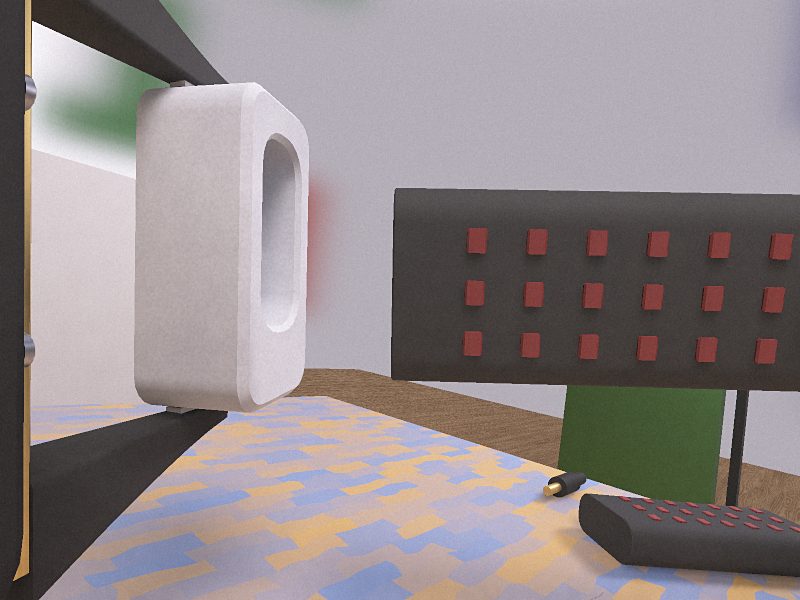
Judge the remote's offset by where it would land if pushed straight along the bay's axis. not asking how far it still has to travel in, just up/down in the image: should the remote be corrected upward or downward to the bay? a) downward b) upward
b
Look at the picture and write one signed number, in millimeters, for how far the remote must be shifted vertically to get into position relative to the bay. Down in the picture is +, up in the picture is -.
-11 mm
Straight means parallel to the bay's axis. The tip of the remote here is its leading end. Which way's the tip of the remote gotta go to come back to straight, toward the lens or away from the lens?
Away
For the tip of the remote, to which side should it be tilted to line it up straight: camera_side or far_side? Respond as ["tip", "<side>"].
["tip", "far_side"]
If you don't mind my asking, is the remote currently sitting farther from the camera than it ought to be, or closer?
closer
